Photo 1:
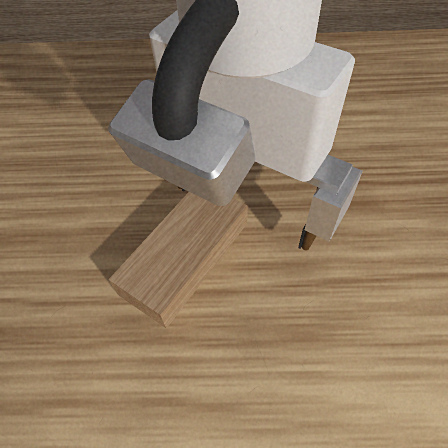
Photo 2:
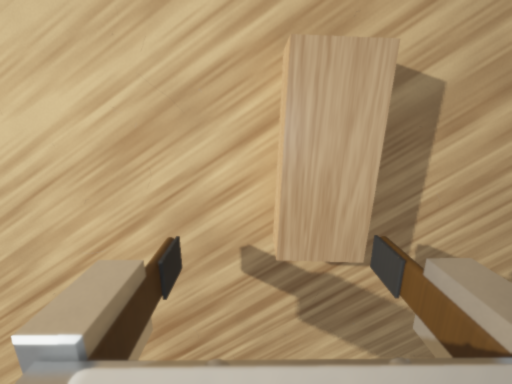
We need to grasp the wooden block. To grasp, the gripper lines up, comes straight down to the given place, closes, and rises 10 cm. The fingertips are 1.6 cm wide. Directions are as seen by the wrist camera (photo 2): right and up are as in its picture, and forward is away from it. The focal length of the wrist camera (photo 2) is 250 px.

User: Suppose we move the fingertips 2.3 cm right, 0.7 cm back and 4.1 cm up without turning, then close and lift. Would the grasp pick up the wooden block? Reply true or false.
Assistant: true

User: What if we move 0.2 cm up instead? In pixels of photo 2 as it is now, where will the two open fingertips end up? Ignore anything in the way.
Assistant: [181, 247] and [371, 246]

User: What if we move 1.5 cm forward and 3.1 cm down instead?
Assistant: [190, 305] and [358, 304]

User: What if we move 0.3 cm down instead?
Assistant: [181, 259] and [371, 258]

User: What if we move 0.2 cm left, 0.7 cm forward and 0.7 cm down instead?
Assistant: [181, 264] and [361, 263]

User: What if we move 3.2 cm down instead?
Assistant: [181, 323] and [371, 322]
